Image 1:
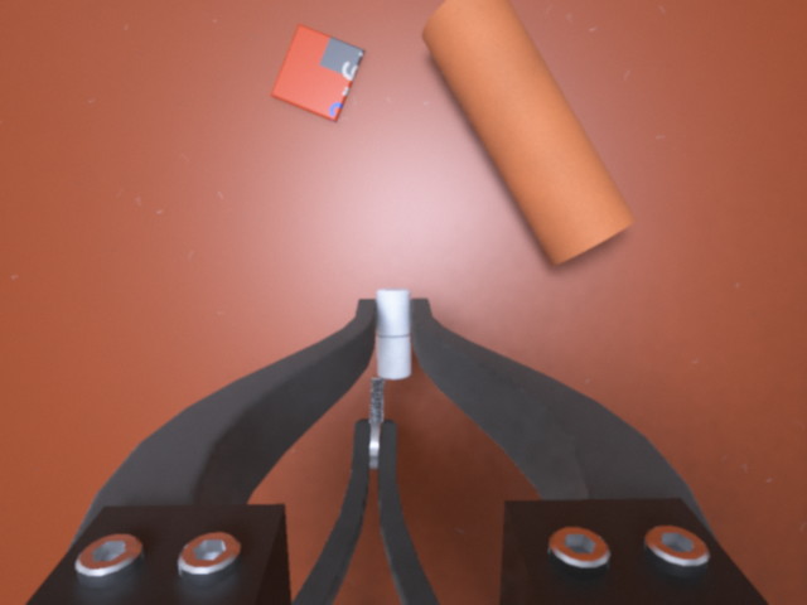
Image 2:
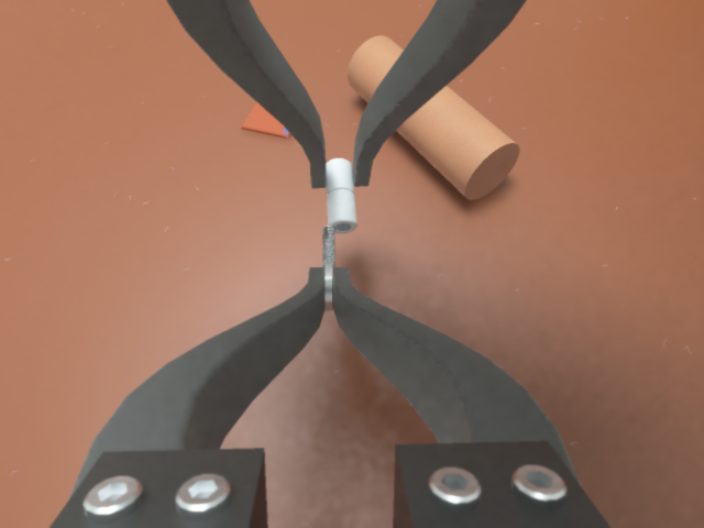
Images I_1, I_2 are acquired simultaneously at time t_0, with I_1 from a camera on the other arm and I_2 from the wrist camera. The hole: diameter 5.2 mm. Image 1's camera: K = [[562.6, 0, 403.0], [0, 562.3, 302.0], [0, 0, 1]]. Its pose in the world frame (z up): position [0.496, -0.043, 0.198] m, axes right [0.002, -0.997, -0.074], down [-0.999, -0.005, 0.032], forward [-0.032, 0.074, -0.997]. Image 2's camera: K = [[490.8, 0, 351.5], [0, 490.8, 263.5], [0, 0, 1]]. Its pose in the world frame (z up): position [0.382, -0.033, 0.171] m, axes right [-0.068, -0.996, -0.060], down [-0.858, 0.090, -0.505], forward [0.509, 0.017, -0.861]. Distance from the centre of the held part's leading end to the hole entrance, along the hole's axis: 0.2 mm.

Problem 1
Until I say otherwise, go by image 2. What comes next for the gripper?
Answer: Tilt the held part's rear end 3° to the right, pivoting on its tip. Shift the held part 5 mm to the right and 1 mm away from the viewer. Then push it straight in.
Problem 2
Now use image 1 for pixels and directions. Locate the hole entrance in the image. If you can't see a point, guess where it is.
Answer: [394, 374]
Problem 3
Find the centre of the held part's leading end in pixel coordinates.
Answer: [377, 376]
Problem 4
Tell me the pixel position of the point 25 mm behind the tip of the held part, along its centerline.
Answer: [374, 461]
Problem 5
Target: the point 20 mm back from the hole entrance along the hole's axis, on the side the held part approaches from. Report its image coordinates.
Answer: [394, 443]
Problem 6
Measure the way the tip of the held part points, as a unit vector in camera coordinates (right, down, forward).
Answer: [0.04, -0.99, -0.15]
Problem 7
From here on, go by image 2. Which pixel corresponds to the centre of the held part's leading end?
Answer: [328, 228]
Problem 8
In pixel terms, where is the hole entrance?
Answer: [342, 227]
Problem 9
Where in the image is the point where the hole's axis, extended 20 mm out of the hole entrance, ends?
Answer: [347, 285]
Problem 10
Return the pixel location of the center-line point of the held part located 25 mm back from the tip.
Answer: [329, 303]
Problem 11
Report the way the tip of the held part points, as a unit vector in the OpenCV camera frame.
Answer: [-0.03, -0.91, 0.40]
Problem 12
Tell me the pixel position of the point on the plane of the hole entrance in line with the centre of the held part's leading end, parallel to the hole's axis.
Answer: [328, 227]
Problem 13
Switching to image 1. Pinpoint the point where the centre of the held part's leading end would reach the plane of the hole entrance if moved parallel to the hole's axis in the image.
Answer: [377, 375]
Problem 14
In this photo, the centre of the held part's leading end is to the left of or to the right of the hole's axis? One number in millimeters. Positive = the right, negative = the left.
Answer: -5
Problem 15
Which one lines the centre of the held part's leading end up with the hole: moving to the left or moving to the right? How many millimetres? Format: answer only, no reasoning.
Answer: Right, 5 mm
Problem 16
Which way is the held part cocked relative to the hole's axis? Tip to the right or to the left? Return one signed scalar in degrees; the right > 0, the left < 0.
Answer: 3
